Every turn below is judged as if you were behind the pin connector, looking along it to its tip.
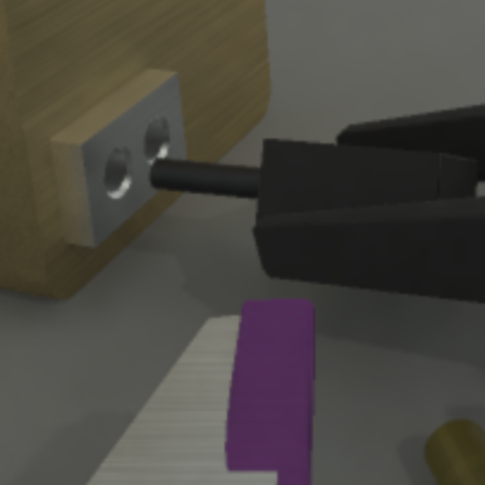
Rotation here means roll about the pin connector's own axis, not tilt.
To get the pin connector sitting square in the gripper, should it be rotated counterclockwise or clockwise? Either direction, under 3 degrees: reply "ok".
Counterclockwise
